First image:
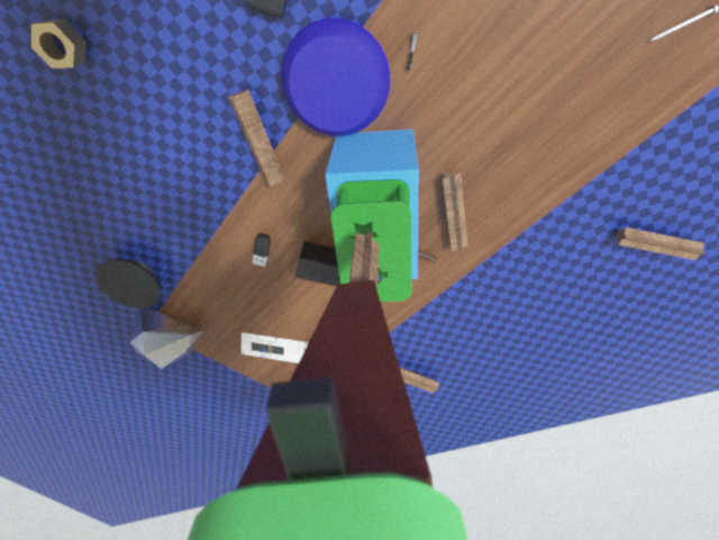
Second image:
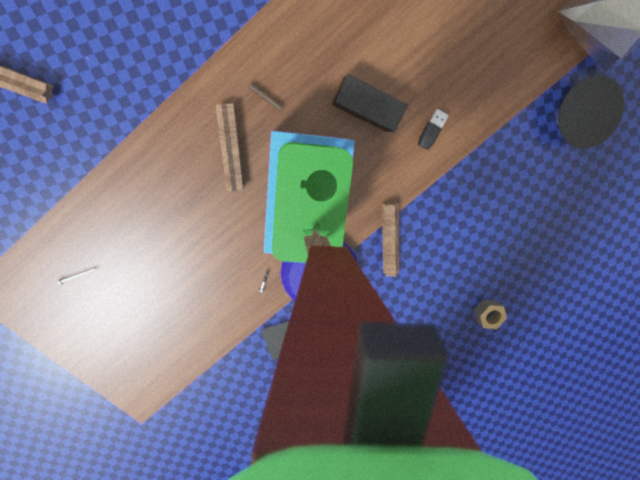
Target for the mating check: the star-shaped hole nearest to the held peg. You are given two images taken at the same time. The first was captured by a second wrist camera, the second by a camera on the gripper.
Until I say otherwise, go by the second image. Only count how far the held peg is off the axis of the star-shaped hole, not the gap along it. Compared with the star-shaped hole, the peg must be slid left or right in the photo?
Right
